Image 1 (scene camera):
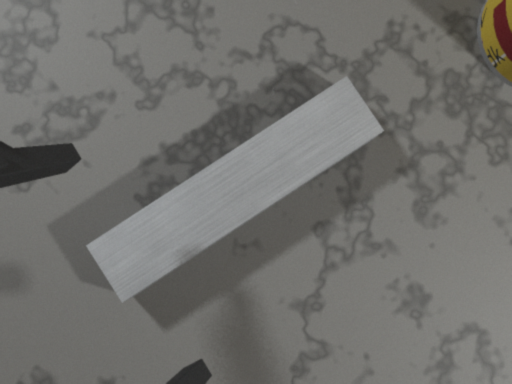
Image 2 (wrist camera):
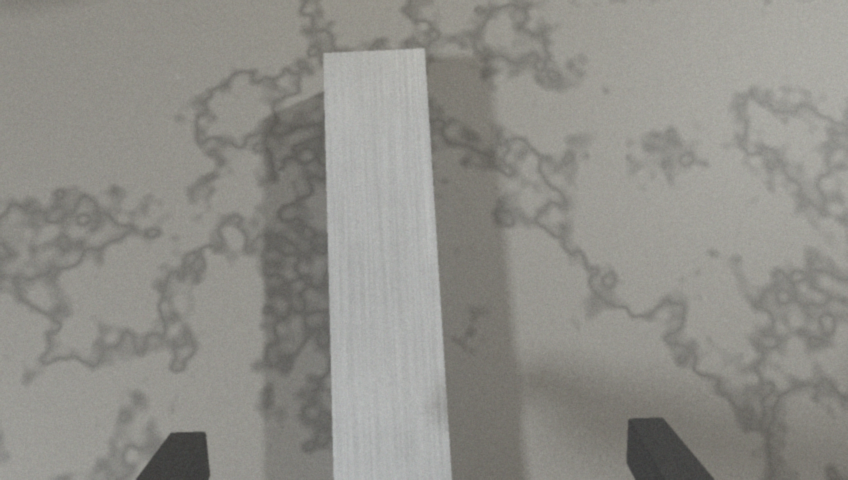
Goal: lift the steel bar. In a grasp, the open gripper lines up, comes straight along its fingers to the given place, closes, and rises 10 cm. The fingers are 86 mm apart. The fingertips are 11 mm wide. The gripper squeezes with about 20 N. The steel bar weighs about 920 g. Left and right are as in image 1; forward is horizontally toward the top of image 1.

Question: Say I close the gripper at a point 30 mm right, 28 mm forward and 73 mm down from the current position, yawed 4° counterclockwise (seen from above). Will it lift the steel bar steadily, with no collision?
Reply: Yes.

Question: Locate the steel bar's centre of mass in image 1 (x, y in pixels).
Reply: [236, 189]
